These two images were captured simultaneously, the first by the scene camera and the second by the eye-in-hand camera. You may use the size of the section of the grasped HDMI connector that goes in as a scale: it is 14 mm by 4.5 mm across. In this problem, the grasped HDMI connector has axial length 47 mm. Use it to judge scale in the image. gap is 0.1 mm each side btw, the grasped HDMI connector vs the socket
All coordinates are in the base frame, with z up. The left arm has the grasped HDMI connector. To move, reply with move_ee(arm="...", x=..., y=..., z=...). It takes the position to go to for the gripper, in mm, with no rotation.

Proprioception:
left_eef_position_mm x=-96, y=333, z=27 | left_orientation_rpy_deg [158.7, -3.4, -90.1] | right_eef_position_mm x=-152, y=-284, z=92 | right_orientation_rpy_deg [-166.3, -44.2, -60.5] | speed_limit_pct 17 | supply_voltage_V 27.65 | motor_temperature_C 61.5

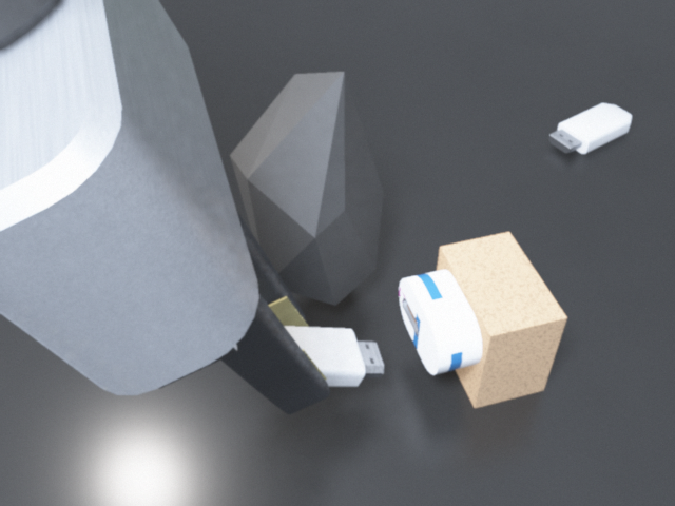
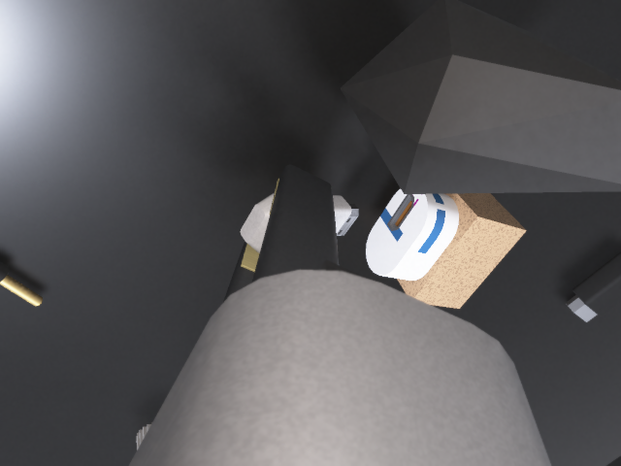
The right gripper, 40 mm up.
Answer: move_ee(arm="right", x=-152, y=-284, z=132)
